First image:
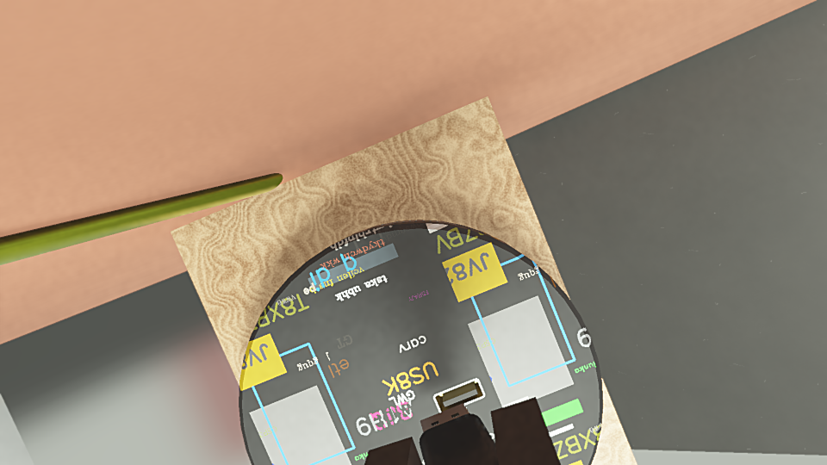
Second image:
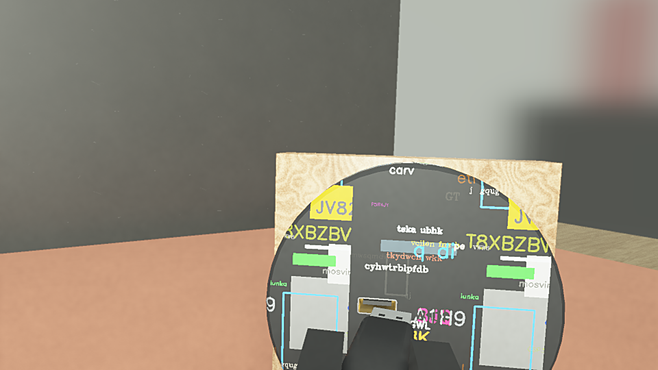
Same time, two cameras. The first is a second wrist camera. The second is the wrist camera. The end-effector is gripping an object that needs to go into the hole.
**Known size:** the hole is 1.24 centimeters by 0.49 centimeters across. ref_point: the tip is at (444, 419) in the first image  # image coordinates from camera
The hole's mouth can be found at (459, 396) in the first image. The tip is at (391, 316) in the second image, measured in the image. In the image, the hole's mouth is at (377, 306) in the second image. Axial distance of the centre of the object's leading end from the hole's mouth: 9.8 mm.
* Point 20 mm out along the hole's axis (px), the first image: (464, 427)
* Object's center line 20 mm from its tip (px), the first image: (458, 452)
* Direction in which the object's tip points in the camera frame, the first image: [-0.10, -0.02, 1.00]
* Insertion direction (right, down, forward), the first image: [0.02, -0.07, 1.00]
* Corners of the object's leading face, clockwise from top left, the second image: (373, 306), (411, 313), (410, 326), (372, 320)
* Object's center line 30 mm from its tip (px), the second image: (378, 360)
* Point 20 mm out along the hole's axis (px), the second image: (375, 331)
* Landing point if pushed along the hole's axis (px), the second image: (391, 305)
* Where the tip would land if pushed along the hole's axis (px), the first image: (443, 405)

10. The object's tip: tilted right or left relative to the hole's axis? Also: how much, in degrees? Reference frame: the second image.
Right, 7 degrees

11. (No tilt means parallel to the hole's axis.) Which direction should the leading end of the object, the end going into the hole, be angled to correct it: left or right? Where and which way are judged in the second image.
left

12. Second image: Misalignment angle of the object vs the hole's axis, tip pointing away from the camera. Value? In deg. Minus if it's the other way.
0

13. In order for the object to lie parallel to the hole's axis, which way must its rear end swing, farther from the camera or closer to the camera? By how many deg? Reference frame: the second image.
0 degrees

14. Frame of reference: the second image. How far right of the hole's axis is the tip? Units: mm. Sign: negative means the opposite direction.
4.8

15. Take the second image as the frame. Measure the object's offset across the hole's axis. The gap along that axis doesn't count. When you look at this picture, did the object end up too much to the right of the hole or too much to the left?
right

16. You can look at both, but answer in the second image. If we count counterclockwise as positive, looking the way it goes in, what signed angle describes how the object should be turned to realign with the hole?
3°

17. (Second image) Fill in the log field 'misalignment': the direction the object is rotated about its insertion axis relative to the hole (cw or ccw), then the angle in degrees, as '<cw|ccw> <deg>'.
cw 3

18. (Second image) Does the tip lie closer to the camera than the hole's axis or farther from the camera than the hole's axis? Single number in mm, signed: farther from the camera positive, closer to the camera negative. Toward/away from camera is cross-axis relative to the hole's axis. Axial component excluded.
-0.5

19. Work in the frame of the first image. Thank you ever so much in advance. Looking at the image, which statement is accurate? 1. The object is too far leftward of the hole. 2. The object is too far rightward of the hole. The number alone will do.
1

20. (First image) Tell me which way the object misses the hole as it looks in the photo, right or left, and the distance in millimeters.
Left, 4.4 millimeters
